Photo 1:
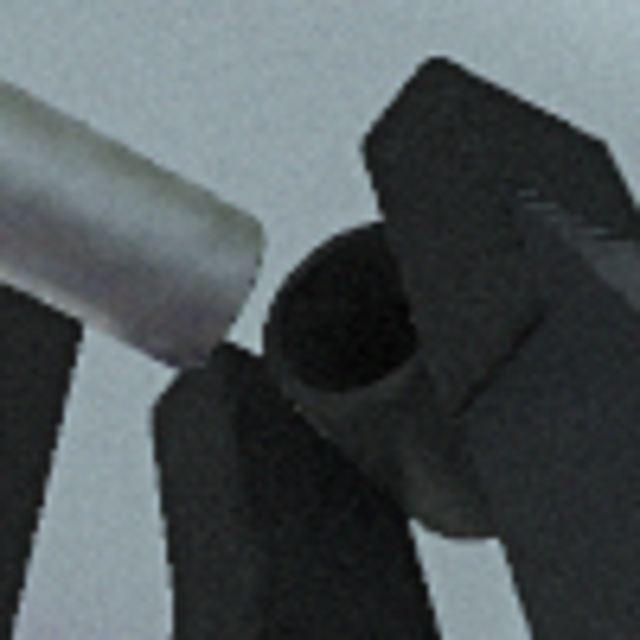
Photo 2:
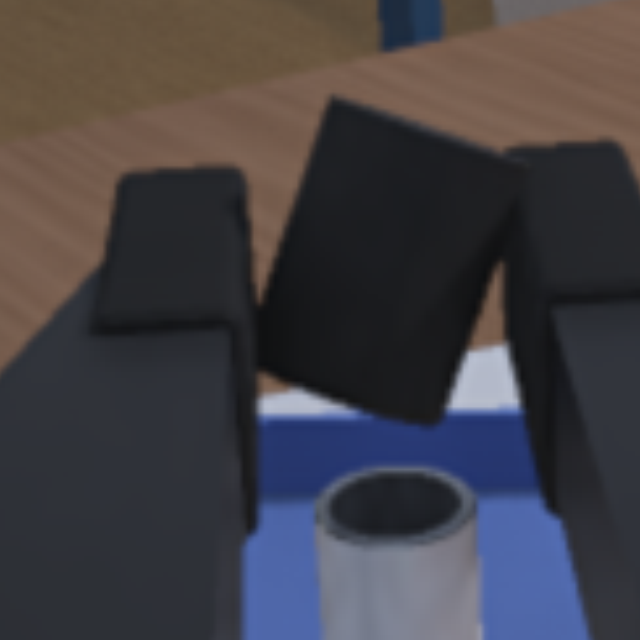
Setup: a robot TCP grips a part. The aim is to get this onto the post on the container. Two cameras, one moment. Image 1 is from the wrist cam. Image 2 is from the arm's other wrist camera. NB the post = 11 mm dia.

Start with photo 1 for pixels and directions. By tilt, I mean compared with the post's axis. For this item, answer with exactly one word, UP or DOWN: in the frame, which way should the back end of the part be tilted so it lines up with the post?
UP
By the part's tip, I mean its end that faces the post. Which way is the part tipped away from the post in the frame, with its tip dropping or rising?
rising
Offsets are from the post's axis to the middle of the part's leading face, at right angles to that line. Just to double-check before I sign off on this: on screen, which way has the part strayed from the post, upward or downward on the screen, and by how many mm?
Upward, 3.2 mm
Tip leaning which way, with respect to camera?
Toward the camera.
